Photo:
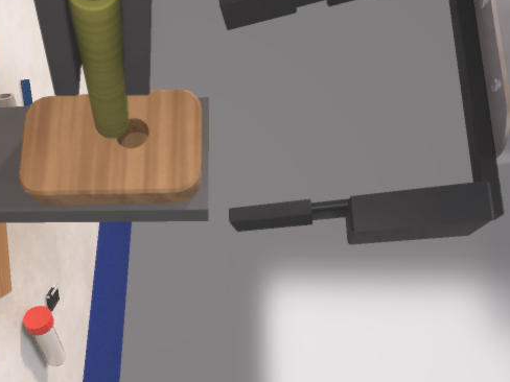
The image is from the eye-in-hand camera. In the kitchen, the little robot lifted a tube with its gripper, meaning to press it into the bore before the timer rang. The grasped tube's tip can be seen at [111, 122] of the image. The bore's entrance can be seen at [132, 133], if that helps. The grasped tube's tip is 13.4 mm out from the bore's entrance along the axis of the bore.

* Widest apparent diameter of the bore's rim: 34 px
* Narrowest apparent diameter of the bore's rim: 30 px
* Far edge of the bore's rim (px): [127, 119]
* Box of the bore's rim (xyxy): [115, 118, 148, 148]
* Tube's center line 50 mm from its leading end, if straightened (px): [72, 18]
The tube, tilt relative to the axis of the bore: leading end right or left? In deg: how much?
Left, 6°
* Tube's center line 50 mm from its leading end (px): [99, 32]
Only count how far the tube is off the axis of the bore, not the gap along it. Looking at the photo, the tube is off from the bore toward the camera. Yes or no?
Yes
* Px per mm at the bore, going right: 2.5
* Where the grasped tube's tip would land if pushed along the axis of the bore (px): [118, 140]
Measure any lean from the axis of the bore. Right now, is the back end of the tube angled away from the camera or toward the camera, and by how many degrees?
Toward the camera, 8 degrees
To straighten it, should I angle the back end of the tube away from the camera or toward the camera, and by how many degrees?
Away from the camera, 8 degrees
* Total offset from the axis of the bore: 6.1 mm
